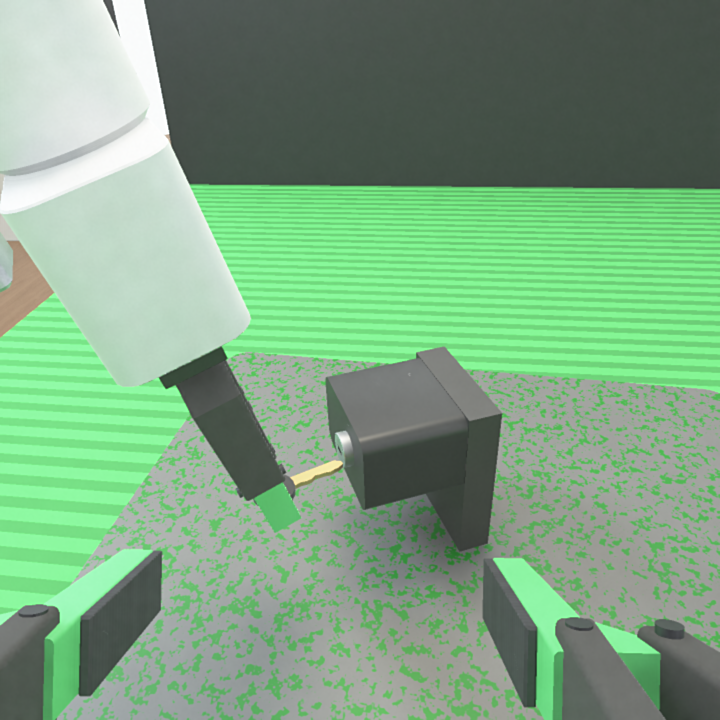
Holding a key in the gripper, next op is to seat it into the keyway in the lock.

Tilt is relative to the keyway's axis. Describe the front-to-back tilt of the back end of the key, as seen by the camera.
Leaning toward the camera
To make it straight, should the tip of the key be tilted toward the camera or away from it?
The tip should be tilted 7° toward the camera.
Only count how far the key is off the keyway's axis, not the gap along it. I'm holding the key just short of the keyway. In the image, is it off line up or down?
down
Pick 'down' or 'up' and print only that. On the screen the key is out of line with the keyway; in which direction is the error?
down
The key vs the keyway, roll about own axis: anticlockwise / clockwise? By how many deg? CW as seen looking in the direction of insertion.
Hard to tell from this view: somewhere between 26° clockwise and 10° anticlockwise. I'd look again from closer, or from another side.
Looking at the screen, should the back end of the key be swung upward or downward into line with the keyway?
upward
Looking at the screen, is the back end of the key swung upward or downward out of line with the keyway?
downward
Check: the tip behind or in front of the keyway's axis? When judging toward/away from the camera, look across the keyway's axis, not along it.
In front
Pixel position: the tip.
(342, 464)
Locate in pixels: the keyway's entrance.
(339, 450)
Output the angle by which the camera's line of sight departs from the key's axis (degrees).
72°
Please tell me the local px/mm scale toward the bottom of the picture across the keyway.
1.9
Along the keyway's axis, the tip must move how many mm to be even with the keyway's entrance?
2.3 mm
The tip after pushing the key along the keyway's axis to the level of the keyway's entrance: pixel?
(346, 463)
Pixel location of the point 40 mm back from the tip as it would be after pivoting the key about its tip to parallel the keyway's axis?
(265, 482)
